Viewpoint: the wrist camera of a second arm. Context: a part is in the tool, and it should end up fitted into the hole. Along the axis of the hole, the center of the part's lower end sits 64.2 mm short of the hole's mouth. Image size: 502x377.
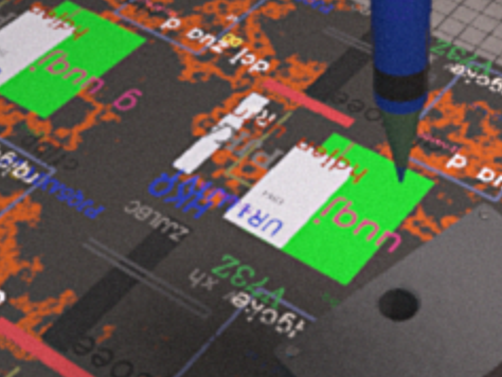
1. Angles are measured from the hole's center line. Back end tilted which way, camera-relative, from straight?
Away from the camera.
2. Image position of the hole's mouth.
(398, 302)
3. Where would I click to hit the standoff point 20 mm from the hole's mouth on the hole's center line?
(400, 270)
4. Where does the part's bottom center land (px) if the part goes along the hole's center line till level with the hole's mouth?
(395, 303)
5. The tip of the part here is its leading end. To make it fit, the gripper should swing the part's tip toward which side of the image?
Left
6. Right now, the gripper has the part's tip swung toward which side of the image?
Right
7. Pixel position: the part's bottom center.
(400, 181)
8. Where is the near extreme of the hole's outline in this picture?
(397, 319)
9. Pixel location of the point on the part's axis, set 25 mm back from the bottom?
(400, 112)
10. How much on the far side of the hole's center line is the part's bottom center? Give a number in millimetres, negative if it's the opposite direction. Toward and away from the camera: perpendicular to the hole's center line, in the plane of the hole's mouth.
-1
